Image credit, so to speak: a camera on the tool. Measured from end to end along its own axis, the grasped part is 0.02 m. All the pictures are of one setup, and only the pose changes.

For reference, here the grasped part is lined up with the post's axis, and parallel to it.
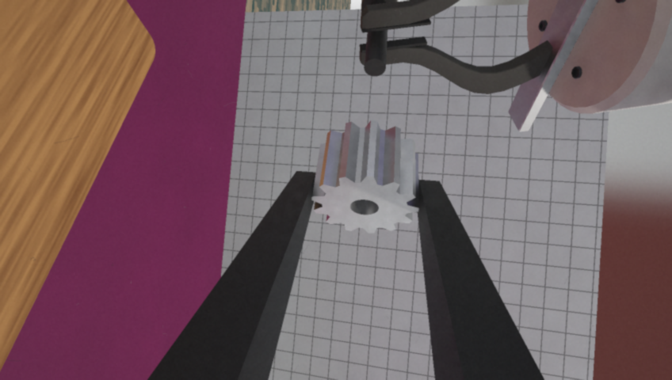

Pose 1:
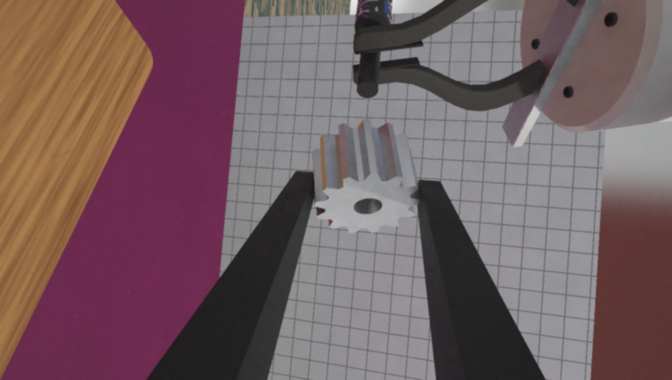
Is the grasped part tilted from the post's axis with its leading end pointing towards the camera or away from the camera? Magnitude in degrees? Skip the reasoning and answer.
away, 2 degrees
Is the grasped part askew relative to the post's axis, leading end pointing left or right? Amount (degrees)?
left, 9 degrees
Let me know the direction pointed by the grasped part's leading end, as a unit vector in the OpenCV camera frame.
[-0.05, -0.81, 0.59]

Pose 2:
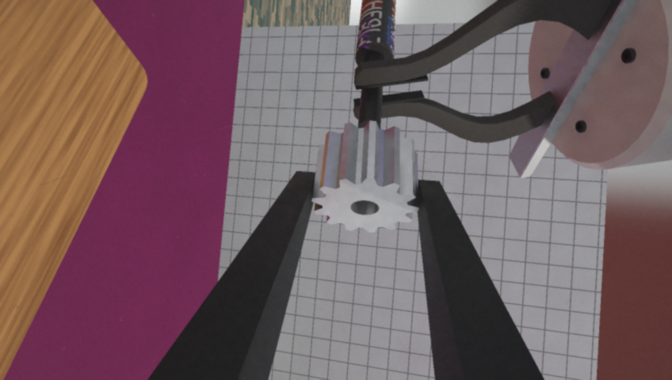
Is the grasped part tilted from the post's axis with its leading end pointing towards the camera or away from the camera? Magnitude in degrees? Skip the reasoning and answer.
towards, 2 degrees
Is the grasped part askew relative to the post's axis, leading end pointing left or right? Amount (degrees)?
left, 1 degree
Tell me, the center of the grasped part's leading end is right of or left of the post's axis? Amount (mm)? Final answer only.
0 mm
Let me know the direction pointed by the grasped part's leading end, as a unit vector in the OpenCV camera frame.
[0.09, -0.84, 0.54]

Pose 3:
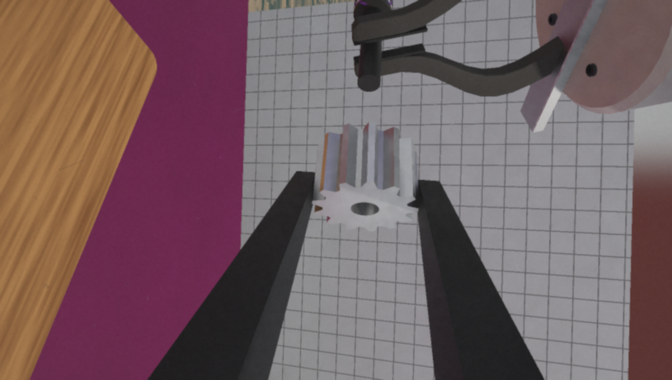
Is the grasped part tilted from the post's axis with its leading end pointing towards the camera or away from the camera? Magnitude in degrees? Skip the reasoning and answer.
towards, 2 degrees
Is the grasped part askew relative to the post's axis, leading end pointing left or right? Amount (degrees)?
left, 1 degree
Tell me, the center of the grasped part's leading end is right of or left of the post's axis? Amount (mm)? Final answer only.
right, 1 mm
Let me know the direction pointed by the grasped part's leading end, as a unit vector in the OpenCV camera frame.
[0.07, -0.86, 0.50]

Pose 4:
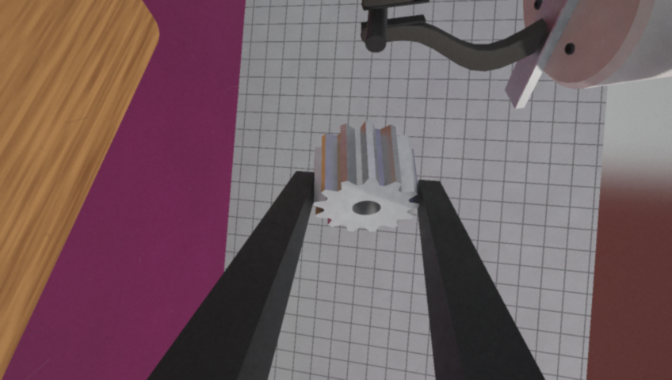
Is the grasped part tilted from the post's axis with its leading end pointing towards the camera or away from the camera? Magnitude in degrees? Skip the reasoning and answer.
0 degrees
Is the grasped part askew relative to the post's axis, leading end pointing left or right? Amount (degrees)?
left, 6 degrees
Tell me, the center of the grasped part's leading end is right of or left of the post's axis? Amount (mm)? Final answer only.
left, 1 mm
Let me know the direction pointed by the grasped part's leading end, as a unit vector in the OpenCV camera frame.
[0.00, -0.84, 0.54]

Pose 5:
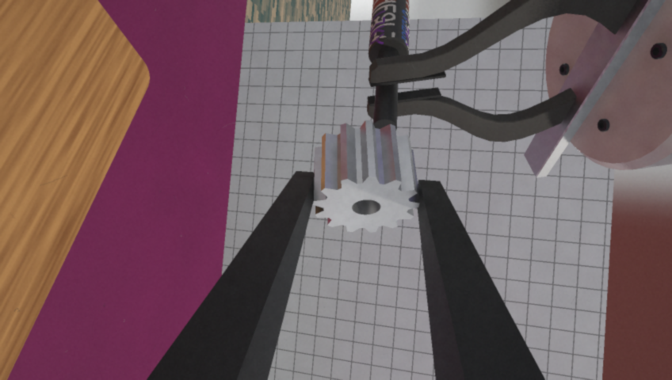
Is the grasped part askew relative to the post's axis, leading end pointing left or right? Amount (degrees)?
left, 6 degrees
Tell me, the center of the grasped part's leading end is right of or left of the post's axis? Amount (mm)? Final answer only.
left, 6 mm
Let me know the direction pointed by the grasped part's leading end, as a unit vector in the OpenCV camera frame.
[0.00, -0.83, 0.56]

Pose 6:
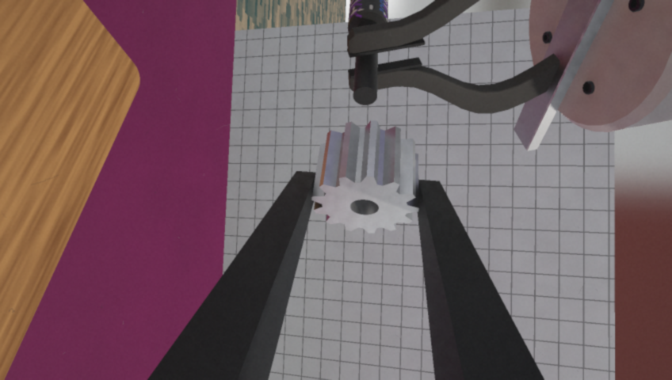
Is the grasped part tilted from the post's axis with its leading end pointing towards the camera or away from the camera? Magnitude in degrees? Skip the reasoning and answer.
towards, 1 degree
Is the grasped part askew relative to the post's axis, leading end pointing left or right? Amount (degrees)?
right, 2 degrees
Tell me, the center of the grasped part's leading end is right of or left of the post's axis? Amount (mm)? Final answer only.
right, 2 mm
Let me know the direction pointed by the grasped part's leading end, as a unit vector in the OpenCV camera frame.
[0.11, -0.83, 0.55]
